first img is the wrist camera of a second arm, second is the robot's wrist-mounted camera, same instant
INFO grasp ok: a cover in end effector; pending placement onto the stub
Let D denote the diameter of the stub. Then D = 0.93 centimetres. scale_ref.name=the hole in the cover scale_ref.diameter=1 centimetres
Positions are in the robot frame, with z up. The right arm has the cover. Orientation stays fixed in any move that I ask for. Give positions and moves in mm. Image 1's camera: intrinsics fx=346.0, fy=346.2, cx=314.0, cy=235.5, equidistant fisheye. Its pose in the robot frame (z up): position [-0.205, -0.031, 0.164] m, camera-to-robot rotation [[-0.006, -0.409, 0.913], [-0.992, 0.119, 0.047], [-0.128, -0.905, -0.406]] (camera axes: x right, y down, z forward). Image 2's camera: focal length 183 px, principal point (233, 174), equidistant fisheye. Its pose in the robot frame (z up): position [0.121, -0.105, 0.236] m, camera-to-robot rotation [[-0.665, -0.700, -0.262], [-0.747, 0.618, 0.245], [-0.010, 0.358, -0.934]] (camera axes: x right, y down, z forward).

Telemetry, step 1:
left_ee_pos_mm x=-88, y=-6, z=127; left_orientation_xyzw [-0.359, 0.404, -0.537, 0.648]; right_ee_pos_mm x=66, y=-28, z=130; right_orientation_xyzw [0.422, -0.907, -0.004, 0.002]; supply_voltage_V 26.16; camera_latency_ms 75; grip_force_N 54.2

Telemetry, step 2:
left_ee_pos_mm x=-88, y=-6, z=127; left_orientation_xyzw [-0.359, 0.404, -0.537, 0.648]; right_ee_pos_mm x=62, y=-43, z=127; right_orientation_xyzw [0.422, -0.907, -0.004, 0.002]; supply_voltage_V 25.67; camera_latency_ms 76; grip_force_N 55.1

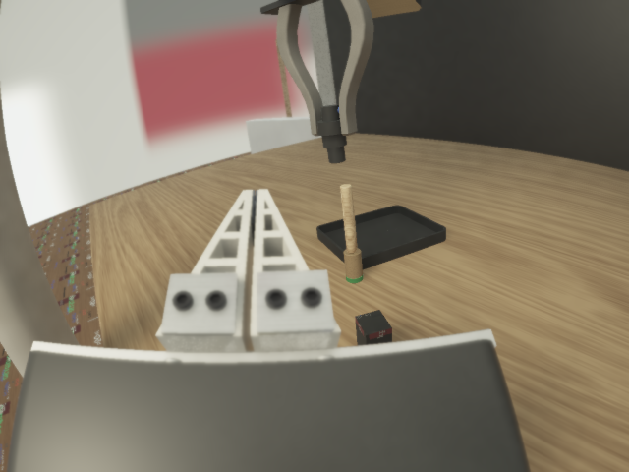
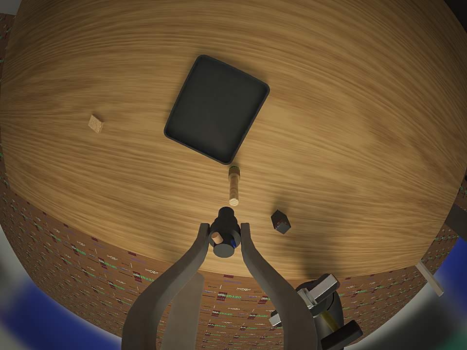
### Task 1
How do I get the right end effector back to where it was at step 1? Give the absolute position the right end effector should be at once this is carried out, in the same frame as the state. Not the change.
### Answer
x=66, y=-28, z=130
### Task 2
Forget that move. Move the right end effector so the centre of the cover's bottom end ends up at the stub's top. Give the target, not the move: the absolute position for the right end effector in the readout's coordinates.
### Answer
x=58, y=-47, z=108
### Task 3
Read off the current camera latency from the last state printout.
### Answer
76 ms
